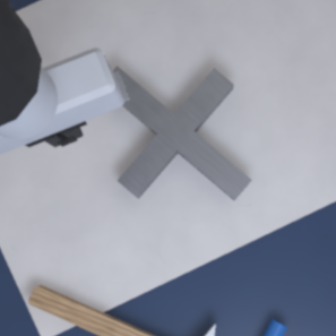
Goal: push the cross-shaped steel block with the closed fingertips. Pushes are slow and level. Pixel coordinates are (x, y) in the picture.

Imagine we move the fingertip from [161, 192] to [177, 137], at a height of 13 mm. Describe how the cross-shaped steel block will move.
It slides along with almost no turn.
